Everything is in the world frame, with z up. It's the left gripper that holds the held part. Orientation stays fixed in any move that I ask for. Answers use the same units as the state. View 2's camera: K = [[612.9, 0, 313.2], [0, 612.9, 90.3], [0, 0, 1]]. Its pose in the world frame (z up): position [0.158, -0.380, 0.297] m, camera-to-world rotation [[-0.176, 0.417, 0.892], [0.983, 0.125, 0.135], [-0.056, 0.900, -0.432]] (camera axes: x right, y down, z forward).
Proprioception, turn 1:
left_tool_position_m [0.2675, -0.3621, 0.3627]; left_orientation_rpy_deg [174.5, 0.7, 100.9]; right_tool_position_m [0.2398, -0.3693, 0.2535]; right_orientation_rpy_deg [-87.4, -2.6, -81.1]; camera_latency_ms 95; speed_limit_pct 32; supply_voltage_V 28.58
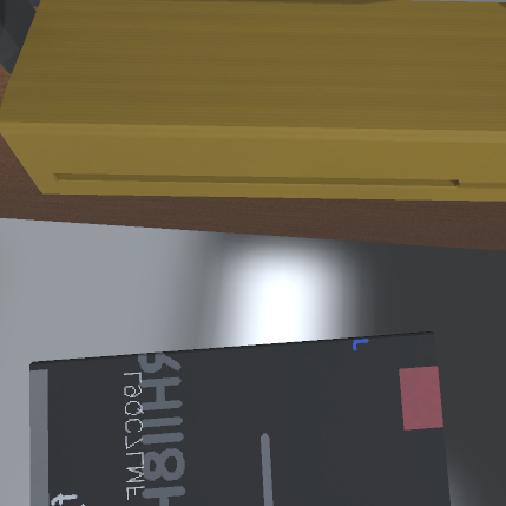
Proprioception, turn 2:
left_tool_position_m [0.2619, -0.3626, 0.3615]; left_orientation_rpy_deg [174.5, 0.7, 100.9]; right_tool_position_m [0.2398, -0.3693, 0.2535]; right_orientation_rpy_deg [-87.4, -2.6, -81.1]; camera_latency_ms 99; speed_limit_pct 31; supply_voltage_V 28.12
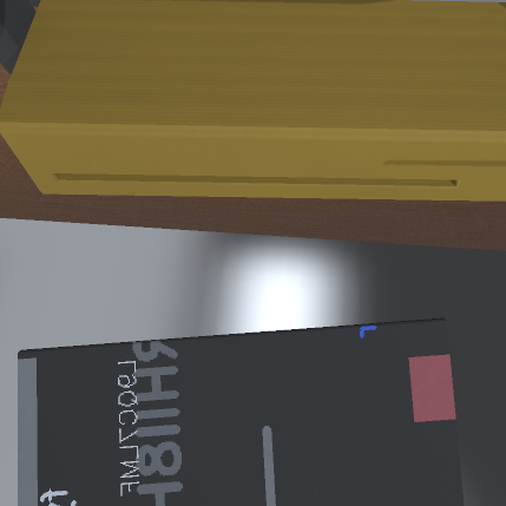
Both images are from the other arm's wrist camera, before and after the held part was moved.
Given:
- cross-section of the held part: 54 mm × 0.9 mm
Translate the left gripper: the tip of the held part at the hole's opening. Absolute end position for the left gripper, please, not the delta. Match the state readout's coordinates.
[0.2595, -0.3617, 0.3420]
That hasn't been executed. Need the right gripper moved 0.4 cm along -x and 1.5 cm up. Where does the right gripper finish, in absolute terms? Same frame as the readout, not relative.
[0.2358, -0.3693, 0.2685]
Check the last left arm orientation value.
[174.5, 0.7, 100.9]
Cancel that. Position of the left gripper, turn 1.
[0.2675, -0.3621, 0.3627]
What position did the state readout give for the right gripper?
[0.2398, -0.3693, 0.2535]
